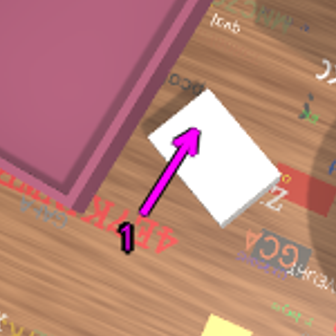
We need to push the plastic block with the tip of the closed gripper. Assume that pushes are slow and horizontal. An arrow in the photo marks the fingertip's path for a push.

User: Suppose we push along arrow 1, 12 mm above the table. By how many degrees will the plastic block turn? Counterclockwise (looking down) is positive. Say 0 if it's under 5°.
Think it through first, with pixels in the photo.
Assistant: The push goes from [143, 212] to [194, 132].
In the photo, it goes mostly up.
The center of mass is at [215, 160].
The push's line passes left of the center of mass.
Pushing up, left of the center of mass, turns it clockwise.
Answer: -36
